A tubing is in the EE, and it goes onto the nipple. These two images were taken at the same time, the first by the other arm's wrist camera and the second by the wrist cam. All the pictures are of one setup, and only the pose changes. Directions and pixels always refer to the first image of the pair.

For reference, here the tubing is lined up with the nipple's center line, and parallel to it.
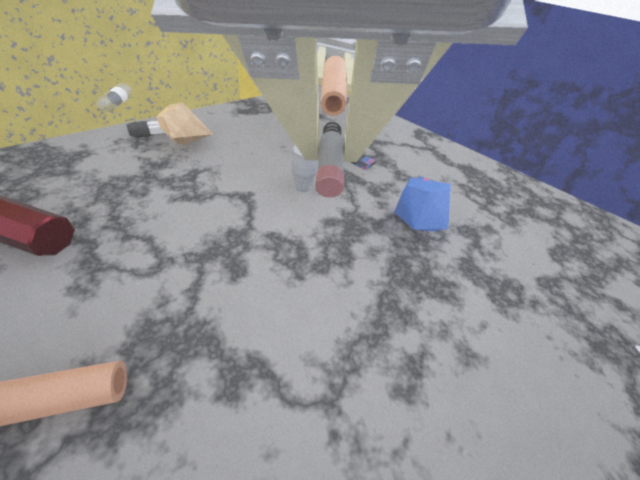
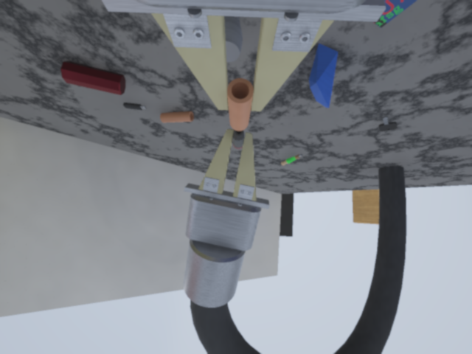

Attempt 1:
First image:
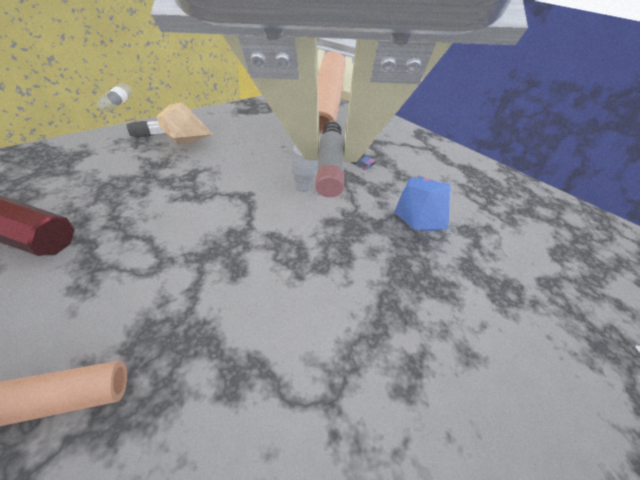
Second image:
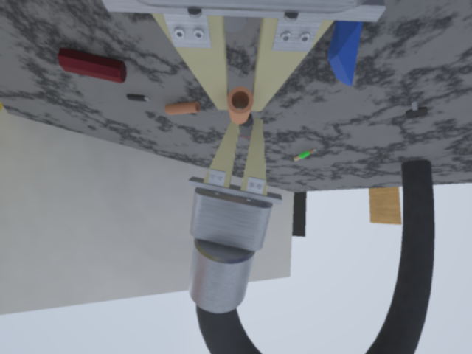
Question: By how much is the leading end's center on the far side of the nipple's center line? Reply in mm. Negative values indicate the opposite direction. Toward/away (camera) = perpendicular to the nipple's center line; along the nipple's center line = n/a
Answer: -1.0
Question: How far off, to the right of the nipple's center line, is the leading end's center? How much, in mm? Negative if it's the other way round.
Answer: -6.6
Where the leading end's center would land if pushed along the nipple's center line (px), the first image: x=321, y=125
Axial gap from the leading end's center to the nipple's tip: 2.0 mm

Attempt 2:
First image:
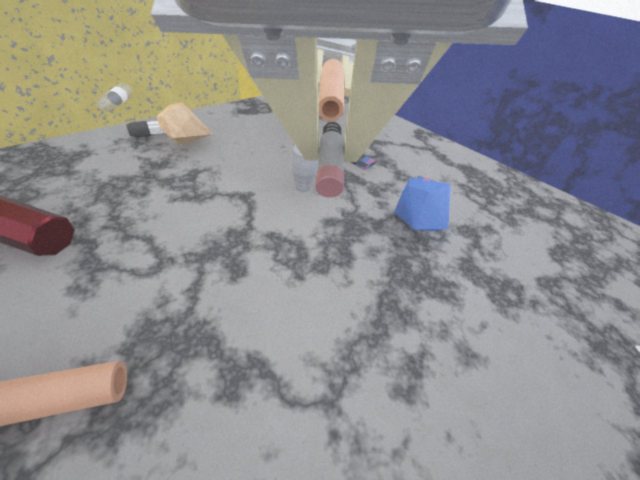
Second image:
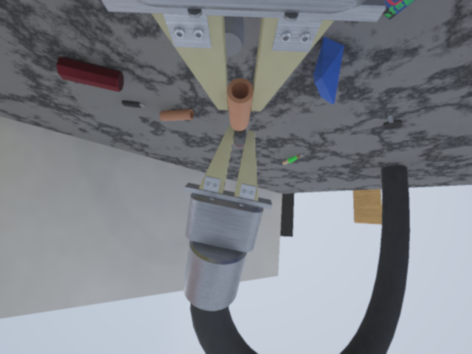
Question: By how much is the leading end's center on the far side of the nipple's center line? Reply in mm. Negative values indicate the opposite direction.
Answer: -0.5
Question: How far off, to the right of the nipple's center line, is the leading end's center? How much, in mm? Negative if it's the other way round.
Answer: -1.6
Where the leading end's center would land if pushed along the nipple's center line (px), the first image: x=329, y=126
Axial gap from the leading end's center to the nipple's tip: 19.3 mm

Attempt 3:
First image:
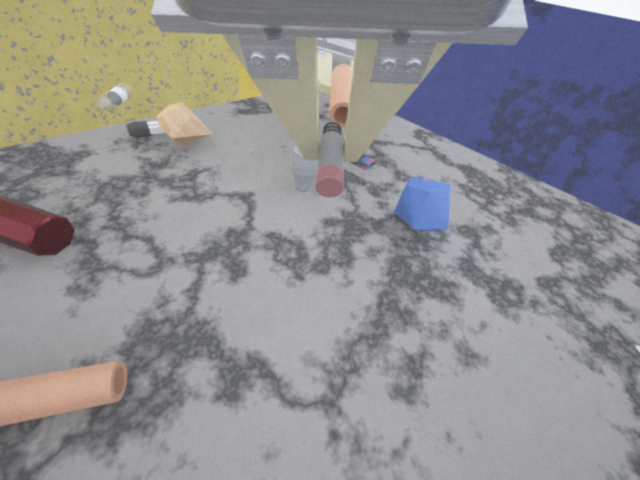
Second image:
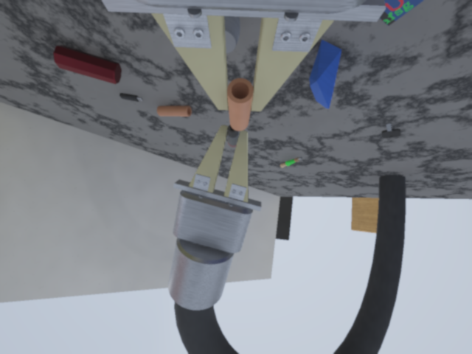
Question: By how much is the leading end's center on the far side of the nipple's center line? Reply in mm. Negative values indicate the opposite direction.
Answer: 1.7
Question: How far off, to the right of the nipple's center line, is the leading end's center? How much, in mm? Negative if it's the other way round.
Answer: 5.9
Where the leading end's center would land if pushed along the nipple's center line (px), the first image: x=342, y=130
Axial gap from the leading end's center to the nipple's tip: 16.7 mm

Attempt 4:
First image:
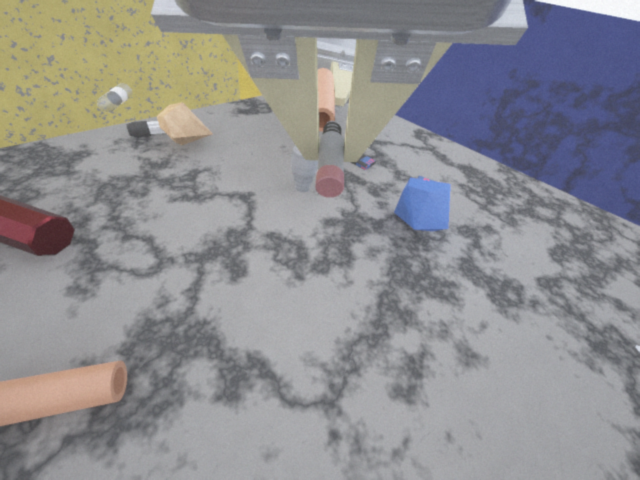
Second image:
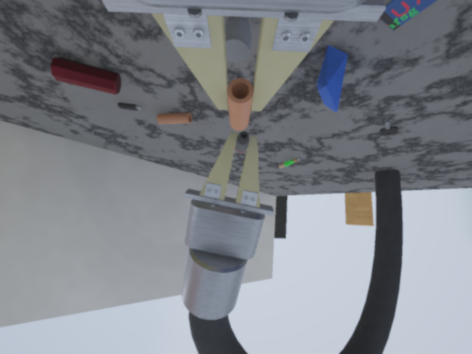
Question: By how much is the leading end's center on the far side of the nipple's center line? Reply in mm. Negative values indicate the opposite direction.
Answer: 5.8
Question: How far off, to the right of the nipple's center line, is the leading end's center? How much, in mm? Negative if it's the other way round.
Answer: -6.6
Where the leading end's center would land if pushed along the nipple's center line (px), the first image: x=320, y=135
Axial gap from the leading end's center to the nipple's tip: 17.1 mm
